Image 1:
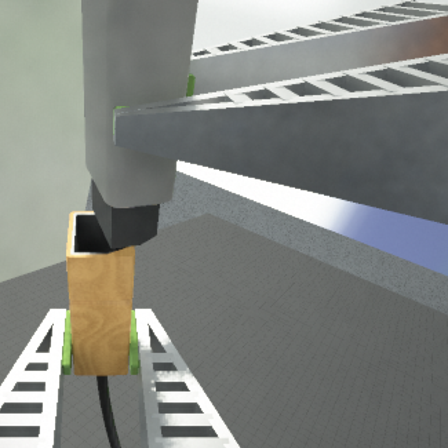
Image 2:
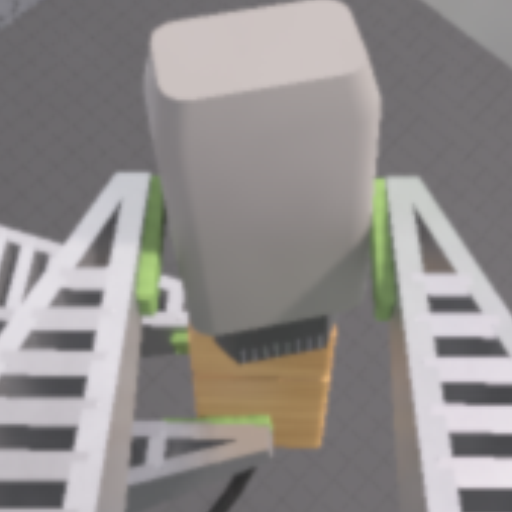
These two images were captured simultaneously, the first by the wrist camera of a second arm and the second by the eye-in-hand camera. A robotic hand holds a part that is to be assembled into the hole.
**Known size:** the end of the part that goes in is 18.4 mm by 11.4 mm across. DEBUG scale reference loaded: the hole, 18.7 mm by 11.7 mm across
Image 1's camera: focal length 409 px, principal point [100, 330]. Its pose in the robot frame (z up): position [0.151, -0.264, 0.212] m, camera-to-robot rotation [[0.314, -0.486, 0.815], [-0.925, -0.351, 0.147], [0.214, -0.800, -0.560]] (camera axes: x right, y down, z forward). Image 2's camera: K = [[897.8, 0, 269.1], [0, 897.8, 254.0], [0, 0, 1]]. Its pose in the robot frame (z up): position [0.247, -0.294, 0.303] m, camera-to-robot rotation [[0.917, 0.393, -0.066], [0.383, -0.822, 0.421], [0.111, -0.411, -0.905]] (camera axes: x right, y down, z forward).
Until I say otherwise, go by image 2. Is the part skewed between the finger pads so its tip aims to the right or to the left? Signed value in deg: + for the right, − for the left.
3

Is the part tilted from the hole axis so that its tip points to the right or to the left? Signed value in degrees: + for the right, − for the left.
3

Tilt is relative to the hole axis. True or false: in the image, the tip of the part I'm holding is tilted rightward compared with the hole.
True

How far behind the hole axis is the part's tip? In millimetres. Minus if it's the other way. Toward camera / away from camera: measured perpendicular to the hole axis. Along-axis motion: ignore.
-5.8

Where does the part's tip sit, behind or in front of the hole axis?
in front

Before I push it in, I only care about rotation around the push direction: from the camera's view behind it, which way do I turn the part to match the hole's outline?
Clockwise

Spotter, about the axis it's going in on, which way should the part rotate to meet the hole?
Clockwise
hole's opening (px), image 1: [100, 232]
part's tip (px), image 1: [124, 225]
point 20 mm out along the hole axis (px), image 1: [99, 140]
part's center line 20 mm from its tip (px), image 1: [128, 135]
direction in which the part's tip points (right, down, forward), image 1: [0.00, 0.72, 0.70]
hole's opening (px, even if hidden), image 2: [262, 294]
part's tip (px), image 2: [274, 324]
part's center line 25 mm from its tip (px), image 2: [267, 215]
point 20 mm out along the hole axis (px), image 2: [263, 209]
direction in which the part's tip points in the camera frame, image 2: [0.04, 0.61, 0.79]
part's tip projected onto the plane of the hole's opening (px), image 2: [274, 327]
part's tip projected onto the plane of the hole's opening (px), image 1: [124, 227]

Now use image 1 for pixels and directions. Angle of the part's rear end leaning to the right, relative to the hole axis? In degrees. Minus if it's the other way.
0
